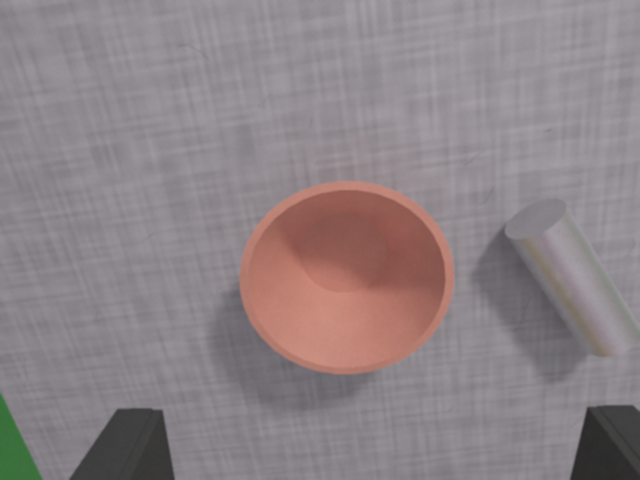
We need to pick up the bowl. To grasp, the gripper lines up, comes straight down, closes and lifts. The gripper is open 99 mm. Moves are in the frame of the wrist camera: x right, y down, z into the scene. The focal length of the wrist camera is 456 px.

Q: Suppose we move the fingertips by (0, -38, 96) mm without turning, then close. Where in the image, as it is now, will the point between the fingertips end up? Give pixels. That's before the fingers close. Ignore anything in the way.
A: (348, 266)

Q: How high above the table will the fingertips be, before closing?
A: 22 mm

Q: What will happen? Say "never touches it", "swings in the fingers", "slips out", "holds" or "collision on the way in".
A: holds
